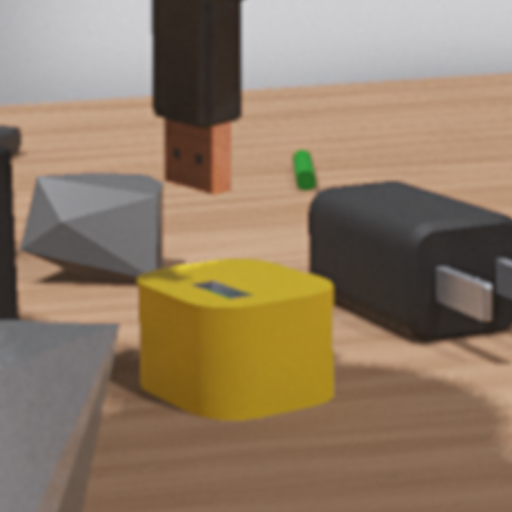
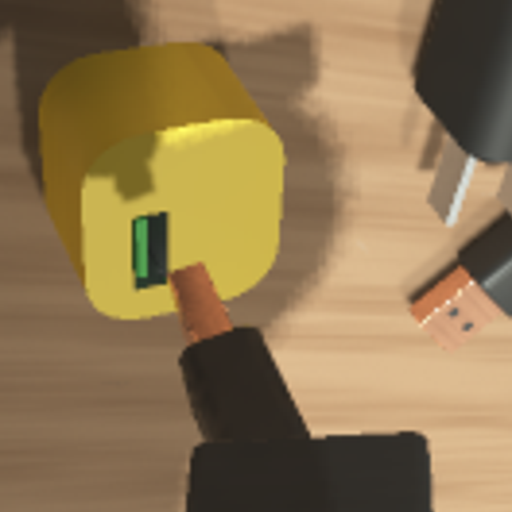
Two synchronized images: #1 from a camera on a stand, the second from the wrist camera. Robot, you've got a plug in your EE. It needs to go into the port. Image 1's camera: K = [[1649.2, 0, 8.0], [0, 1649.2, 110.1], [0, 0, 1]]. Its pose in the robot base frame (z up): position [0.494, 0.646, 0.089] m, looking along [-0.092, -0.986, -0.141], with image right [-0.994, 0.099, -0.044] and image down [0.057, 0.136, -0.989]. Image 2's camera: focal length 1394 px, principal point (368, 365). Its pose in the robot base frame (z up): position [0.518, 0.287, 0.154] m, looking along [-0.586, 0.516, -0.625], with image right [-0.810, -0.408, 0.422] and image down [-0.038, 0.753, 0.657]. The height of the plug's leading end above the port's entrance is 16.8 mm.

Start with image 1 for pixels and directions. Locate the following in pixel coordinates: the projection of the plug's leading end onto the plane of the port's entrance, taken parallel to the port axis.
(200, 283)
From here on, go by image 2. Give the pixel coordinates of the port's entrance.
(150, 251)
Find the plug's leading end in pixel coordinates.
(192, 298)
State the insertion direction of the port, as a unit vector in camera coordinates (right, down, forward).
[-0.42, -0.66, 0.63]
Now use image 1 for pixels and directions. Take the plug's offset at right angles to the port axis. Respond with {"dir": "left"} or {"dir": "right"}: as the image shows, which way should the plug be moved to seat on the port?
{"dir": "right"}
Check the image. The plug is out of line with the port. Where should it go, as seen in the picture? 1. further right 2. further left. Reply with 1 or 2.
1
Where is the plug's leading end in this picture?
(197, 186)
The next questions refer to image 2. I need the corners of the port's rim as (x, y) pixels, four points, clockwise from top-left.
(131, 217), (168, 210), (168, 283), (133, 291)
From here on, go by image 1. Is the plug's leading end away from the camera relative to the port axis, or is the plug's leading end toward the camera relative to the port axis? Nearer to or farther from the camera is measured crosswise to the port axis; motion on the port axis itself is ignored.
away
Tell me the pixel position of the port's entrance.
(221, 289)
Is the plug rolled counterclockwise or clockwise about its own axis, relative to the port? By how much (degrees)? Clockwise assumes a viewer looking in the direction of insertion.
12 degrees counterclockwise
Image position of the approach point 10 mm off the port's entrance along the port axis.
(219, 231)
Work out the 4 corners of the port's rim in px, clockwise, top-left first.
(189, 284), (213, 280), (254, 295), (229, 299)
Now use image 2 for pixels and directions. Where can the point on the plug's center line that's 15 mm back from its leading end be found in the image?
(233, 389)
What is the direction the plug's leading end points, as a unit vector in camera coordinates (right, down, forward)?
[-0.38, -0.72, 0.58]
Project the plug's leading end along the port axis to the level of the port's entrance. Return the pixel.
(147, 216)
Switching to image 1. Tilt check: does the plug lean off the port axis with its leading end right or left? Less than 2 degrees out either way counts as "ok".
ok
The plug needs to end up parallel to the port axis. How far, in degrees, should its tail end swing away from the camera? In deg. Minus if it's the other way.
5
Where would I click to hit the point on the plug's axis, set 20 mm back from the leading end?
(196, 70)
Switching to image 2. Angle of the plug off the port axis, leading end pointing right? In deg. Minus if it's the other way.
3
